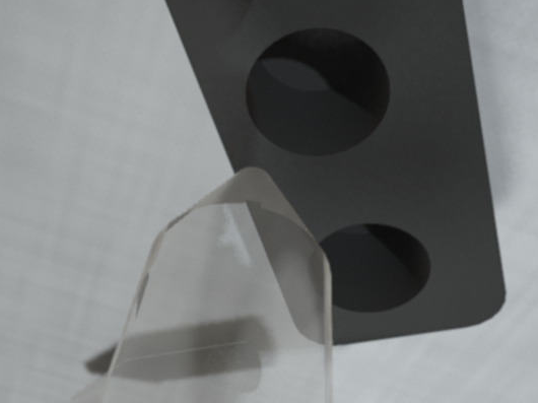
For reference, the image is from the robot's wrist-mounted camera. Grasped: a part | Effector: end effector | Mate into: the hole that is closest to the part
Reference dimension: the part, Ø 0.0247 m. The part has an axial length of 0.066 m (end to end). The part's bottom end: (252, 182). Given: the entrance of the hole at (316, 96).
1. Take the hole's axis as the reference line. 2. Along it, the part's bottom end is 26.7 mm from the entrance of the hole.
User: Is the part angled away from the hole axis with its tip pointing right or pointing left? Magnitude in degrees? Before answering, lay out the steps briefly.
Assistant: Tip at (252, 182)
30 mm back along its center line: (230, 321)
If it were straight, that would be at (236, 322)
The difference has a component of 6.0 px left
At about 8.04 px/mm, that's 6.0 / 8.04 = 0.7 mm
Its rear end leans asin(0.7 / 30) = 1° that way, so its tip points right
=> 1° right
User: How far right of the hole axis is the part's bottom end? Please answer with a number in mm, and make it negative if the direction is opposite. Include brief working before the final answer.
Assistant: Tip at (252, 182), hole at (316, 96)
Gap along the axis ≈ 26.7 mm
Pushed straight in, it lands at (261, 105)
Its miss has a component of 54.5 px left
Scale that way ≈ 5.09 px/mm
Offset = 54.5 / 5.09 = 10.7 mm
=> -10.7
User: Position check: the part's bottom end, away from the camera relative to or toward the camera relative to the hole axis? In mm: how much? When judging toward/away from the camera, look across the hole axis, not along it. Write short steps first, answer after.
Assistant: Tip at (252, 182), hole at (316, 96)
Gap along the axis ≈ 26.7 mm
Pushed straight in, it lands at (261, 105)
Its miss has a component of 11.0 px away from the camera
Scale that way ≈ 4.5 px/mm
Offset = 11.0 / 4.5 = 2.4 mm
=> 2.4 mm away
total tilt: 1°
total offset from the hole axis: 11.0 mm
